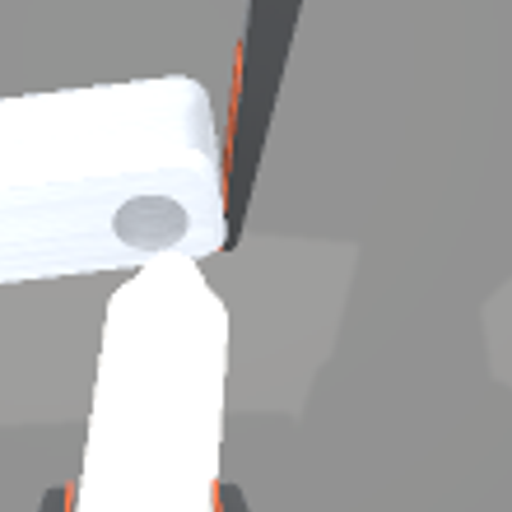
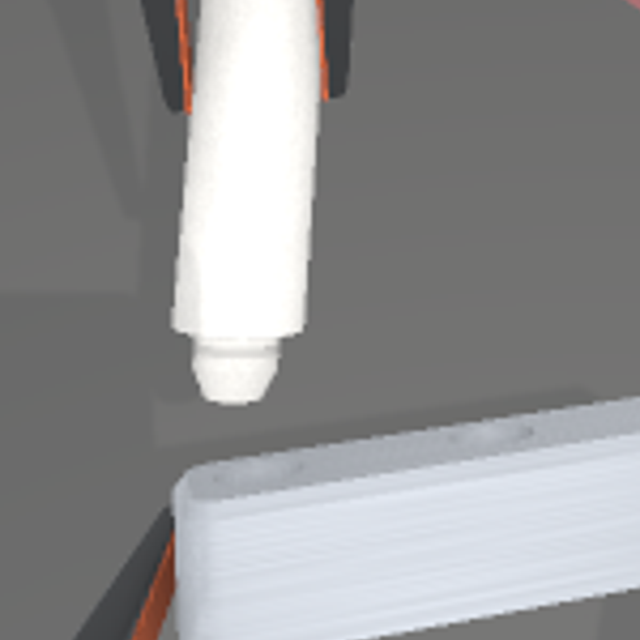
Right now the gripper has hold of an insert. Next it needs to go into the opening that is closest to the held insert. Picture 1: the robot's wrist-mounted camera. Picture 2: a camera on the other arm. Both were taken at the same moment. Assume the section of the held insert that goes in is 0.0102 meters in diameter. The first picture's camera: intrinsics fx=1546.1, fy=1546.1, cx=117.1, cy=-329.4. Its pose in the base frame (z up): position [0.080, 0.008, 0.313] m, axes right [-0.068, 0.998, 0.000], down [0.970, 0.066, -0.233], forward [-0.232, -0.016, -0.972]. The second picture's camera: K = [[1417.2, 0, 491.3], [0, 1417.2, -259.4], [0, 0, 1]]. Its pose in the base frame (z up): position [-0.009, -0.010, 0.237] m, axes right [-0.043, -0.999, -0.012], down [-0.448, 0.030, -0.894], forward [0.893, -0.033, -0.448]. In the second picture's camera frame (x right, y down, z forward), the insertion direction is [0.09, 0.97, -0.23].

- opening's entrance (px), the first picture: (150,223)
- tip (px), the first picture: (173,270)
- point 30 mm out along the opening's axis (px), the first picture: (157,409)
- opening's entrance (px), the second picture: (260,471)
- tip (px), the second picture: (232,396)
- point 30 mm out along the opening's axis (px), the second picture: (247,209)
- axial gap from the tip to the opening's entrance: 8.6 mm
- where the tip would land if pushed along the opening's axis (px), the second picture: (236,474)
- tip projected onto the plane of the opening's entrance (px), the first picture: (170,222)

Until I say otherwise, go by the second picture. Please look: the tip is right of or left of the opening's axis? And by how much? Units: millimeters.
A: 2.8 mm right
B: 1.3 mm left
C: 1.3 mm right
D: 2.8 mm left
D

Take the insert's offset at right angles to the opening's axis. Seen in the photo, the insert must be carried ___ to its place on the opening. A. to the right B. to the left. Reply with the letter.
A
